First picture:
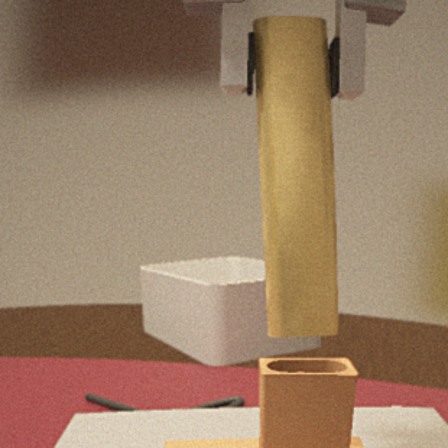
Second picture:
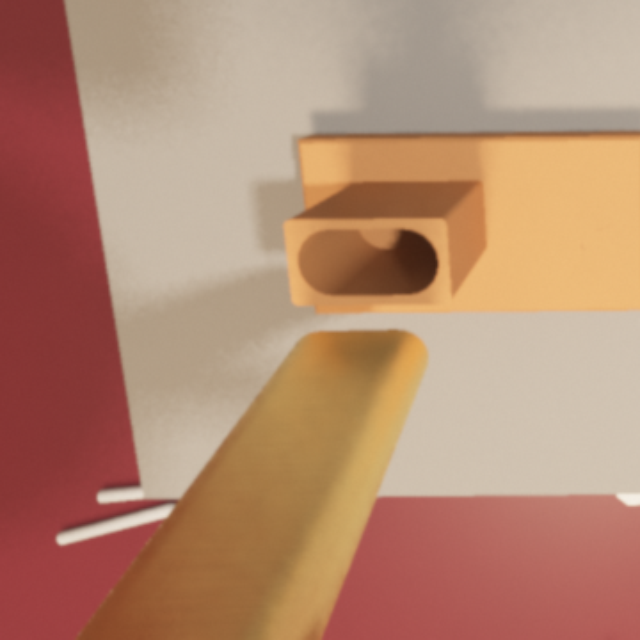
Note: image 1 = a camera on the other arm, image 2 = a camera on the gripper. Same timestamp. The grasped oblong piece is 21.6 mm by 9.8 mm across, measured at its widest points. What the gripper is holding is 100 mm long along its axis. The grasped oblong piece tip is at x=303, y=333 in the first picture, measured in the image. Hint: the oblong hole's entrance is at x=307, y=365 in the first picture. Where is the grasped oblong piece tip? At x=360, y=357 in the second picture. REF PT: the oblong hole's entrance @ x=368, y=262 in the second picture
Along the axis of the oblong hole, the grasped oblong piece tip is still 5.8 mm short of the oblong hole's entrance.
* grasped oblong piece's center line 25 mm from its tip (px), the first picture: x=300, y=252
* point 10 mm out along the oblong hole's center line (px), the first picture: x=308, y=332
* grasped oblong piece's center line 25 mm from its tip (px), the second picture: x=313, y=443
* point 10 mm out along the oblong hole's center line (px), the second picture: x=347, y=281
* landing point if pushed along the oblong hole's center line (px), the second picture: x=372, y=344
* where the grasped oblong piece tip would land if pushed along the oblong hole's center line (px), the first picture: x=302, y=351
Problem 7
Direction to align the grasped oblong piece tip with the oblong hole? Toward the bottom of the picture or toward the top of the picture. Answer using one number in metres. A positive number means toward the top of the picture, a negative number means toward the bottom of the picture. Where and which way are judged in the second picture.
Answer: 0.014
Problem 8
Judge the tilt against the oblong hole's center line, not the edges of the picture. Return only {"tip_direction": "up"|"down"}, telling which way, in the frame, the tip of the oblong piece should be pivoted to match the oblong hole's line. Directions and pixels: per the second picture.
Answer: {"tip_direction": "down"}
